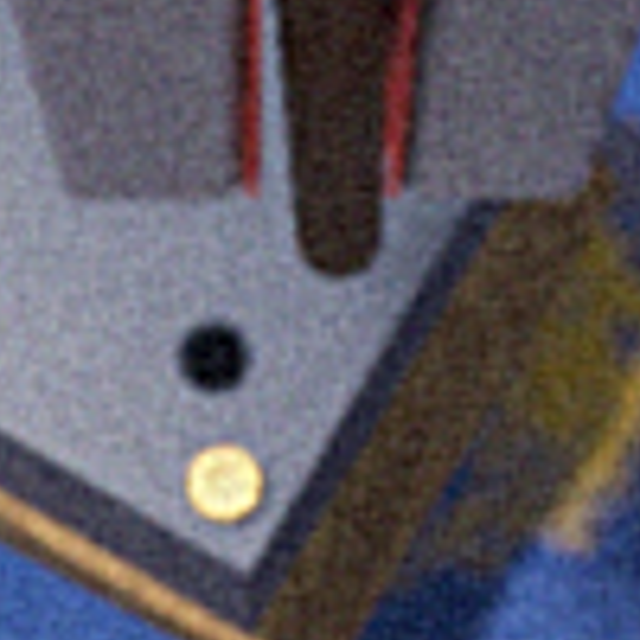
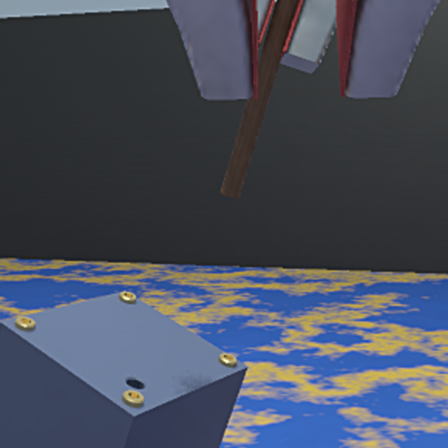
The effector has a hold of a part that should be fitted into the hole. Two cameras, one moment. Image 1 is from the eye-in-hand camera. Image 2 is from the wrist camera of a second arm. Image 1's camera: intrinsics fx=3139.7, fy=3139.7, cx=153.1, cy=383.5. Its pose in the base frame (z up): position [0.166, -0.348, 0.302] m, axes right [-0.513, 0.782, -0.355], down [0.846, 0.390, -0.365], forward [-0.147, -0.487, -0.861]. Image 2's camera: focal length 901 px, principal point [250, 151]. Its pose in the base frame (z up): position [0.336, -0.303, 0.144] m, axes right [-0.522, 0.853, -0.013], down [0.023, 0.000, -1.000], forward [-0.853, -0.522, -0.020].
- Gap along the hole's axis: 67 mm
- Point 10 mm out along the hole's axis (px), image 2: [145, 353]
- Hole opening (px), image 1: [215, 357]
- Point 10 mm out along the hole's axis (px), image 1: [213, 333]
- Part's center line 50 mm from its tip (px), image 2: [280, 23]
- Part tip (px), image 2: [229, 194]
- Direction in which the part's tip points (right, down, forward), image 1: [0.07, 0.19, 0.98]
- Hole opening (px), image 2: [136, 382]
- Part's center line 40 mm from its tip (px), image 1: [332, 56]
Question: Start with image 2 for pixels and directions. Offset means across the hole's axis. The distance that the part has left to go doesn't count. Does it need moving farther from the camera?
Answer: Yes.
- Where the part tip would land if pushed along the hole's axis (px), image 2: [161, 400]
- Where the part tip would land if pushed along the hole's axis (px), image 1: [319, 423]
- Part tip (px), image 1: [338, 237]
